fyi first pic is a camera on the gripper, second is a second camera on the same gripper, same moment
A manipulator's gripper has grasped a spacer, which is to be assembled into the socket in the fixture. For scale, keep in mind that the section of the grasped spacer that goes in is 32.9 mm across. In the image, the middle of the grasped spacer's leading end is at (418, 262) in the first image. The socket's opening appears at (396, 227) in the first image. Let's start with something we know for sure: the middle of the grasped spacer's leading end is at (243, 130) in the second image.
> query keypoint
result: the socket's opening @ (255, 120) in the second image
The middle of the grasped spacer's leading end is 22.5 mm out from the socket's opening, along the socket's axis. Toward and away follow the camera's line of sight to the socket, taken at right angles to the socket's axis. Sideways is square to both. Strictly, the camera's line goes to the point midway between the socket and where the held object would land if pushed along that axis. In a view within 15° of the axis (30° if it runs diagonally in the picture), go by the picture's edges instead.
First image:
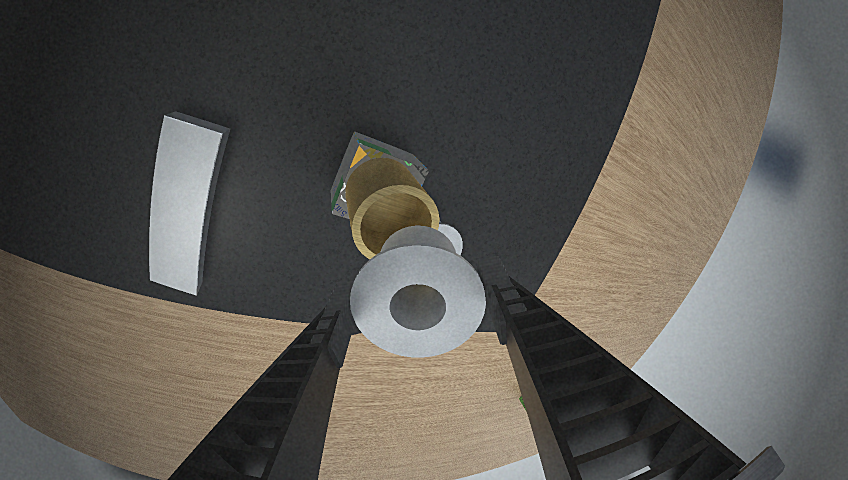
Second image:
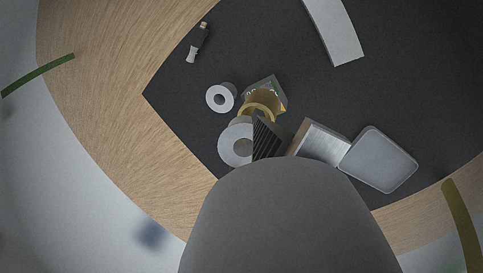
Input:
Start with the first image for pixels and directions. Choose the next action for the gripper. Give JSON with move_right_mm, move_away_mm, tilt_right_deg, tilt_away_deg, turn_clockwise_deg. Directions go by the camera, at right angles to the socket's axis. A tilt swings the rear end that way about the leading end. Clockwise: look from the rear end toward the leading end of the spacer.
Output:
{"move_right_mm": -1.8, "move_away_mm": -6.5, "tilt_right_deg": 12, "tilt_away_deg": 15, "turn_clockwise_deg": 0}
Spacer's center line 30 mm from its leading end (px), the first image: (417, 302)
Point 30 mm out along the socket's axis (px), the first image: (413, 263)
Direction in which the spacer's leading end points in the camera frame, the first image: [-0.02, -0.37, 0.93]
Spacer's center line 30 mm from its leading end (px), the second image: (244, 145)
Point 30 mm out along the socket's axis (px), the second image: (248, 135)
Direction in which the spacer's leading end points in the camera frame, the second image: [0.00, -0.44, 0.90]
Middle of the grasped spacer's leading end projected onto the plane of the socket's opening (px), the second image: (249, 119)
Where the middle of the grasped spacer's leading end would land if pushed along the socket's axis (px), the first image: (405, 236)
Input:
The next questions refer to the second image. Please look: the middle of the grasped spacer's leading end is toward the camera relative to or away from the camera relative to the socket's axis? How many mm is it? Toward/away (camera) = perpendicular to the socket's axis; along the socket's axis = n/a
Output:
Away, 2.9 mm
